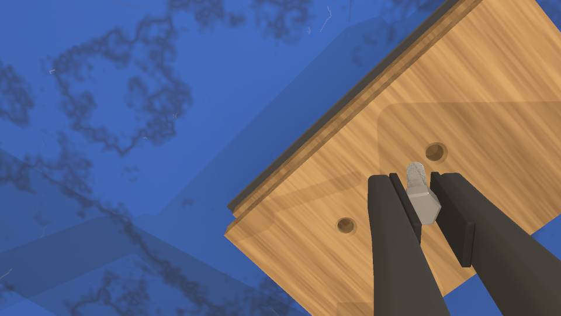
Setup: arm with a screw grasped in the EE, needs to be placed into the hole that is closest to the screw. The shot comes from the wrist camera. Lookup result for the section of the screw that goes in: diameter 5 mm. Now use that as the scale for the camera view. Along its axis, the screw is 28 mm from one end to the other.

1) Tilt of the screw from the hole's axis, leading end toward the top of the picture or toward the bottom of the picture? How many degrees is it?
up, 1 deg

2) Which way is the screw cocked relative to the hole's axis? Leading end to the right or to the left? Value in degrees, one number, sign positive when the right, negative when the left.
11

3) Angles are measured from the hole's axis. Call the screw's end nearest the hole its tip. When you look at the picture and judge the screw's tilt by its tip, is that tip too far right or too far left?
The tip is too far right.

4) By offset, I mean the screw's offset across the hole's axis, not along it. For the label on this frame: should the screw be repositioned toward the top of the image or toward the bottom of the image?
Top

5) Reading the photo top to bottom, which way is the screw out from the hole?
Toward the bottom

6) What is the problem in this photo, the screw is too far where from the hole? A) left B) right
A
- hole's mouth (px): [435, 153]
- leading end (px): [415, 169]
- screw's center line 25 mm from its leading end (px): [419, 205]
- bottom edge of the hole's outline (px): [434, 162]
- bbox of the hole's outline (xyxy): [426, 145, 444, 162]
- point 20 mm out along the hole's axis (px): [457, 176]
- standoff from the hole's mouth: 9 mm
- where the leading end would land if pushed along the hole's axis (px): [408, 160]
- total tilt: 11 deg
